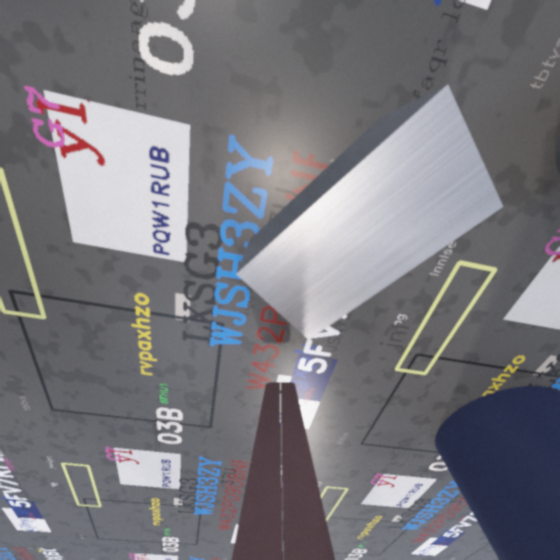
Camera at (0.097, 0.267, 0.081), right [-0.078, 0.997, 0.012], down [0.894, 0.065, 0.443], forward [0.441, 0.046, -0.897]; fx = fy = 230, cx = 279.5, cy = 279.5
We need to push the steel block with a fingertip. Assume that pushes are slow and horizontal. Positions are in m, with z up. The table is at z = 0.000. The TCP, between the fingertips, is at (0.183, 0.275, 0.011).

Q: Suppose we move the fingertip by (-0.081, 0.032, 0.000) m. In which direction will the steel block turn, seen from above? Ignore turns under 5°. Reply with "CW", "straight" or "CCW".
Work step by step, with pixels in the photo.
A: The push goes from (280, 384) to (410, 198).
In the photo, it goes mostly up.
The center of mass is at (345, 227). Projected to the push's height, it's at (342, 224).
The push's line passes right of the center of mass.
Pushing up, right of the center of mass, turns it counterclockwise.
Answer: CCW

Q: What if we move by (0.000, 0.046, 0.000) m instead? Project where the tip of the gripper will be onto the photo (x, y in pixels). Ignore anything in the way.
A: (382, 389)
